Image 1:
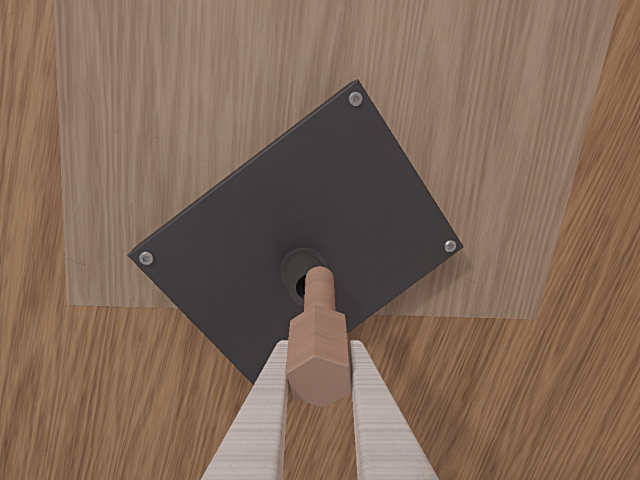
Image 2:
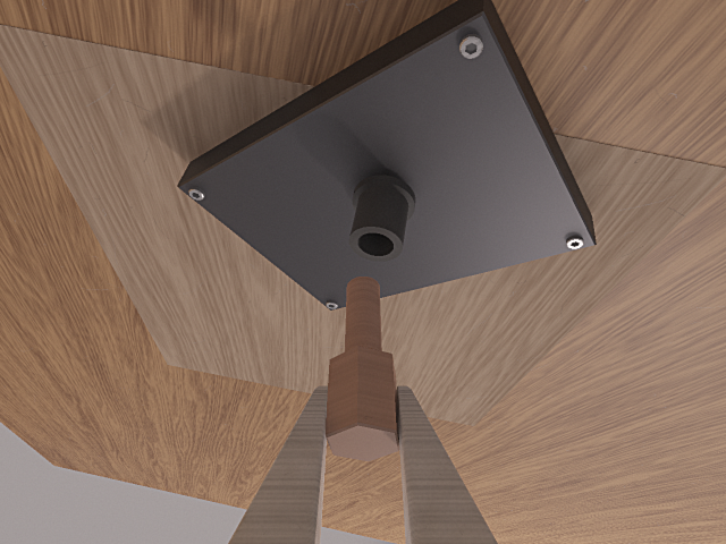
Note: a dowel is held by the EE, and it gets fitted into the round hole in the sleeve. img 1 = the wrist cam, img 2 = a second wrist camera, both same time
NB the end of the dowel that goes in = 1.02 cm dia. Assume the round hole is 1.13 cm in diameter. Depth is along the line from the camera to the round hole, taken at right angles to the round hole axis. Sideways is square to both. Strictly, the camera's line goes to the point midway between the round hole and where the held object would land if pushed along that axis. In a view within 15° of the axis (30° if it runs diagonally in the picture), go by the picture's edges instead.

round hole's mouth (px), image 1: (310, 287)
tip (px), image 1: (319, 278)
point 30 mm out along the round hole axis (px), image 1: (322, 321)
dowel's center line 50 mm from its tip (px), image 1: (319, 381)
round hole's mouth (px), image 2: (375, 244)
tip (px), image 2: (363, 288)
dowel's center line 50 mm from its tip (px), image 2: (363, 441)
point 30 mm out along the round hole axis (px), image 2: (359, 329)
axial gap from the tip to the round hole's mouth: 11.4 mm
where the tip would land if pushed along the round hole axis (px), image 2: (369, 259)
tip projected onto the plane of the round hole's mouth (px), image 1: (315, 268)
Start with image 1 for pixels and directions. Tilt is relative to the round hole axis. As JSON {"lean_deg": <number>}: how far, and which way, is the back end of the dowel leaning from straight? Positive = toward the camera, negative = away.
{"lean_deg": -7}
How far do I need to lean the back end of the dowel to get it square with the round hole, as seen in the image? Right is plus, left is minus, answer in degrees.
12°
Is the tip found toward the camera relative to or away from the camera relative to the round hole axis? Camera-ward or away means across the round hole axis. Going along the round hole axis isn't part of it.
toward
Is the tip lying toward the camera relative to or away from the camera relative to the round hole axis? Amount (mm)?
toward, 6.5 mm
